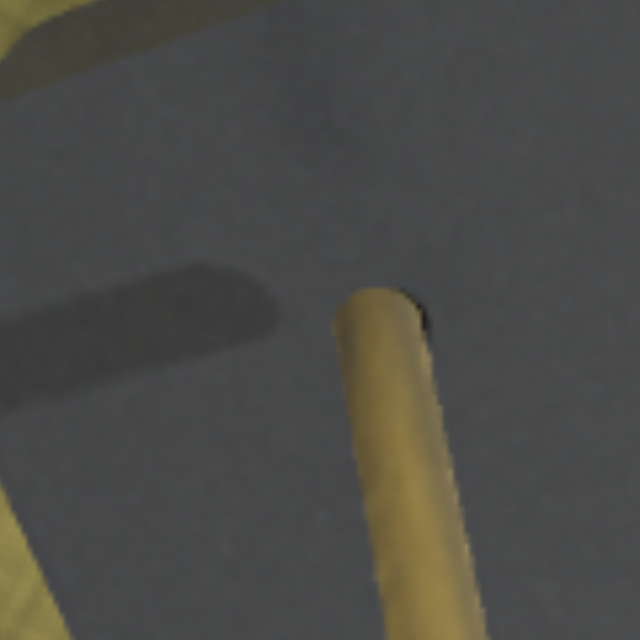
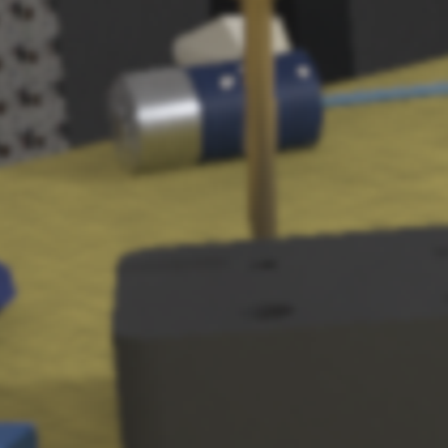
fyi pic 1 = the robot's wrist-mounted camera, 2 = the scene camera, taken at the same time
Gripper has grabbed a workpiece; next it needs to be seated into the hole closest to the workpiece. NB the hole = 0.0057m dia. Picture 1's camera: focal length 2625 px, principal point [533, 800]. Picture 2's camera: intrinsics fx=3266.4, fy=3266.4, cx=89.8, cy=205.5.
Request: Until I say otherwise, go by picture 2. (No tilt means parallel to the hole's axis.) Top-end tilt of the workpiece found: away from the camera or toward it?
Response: The top end is tilted 21° toward the camera.

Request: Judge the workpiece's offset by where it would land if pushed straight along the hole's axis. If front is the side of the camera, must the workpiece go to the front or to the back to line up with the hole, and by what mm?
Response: To the front, 2 mm.

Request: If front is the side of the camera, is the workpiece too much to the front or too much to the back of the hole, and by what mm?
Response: Too much to the back, 2 mm.

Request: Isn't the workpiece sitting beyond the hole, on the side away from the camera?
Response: Yes

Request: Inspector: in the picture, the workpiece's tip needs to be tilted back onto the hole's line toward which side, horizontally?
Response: Right
